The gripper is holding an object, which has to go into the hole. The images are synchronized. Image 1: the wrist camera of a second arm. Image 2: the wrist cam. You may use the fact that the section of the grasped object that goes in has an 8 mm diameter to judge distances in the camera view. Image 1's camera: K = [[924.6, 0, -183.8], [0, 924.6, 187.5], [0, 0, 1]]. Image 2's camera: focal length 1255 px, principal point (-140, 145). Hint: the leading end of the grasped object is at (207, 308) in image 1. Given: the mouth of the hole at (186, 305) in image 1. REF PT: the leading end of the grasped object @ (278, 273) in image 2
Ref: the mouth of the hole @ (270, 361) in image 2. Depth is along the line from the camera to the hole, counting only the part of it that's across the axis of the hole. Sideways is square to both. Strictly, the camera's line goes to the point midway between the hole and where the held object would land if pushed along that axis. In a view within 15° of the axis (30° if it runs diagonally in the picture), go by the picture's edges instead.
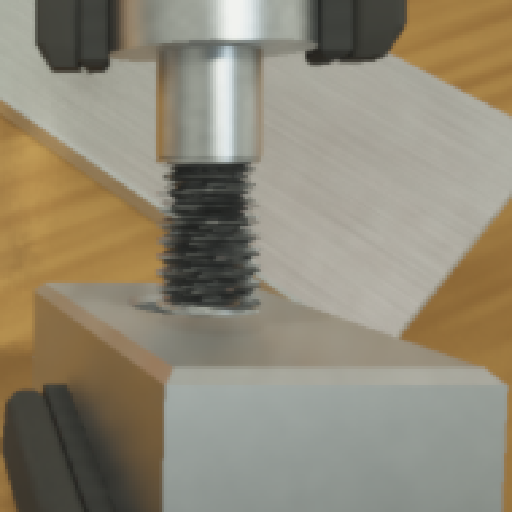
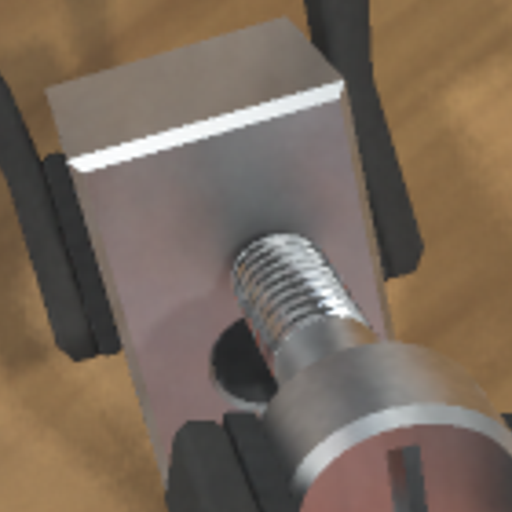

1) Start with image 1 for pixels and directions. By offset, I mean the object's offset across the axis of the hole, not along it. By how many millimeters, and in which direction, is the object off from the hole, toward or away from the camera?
9.4 mm toward the camera
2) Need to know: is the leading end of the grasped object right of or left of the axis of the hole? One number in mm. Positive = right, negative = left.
1.6
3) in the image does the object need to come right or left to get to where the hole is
left
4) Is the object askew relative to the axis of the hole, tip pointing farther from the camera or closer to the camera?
closer
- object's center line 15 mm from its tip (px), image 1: (208, 120)
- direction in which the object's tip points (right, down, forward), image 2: [0.00, -0.44, 0.90]
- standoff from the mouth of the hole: 1.4 mm
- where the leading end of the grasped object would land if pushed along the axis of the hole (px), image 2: (273, 264)
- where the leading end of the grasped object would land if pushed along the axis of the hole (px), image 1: (206, 326)
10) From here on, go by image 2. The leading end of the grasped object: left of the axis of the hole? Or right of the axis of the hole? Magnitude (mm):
3.9 mm right
